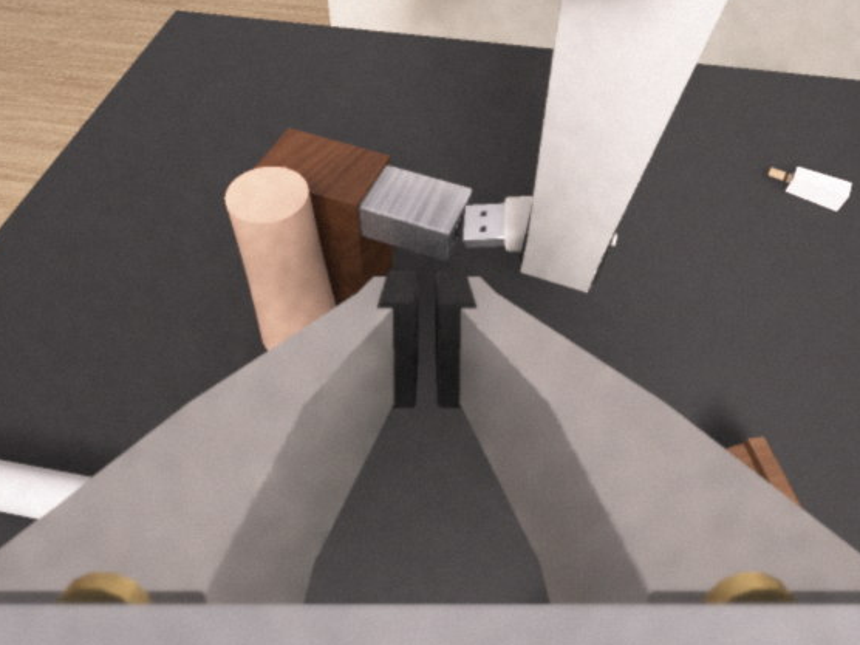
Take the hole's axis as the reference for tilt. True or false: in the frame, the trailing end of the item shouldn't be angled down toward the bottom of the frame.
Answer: False
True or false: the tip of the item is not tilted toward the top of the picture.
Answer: True
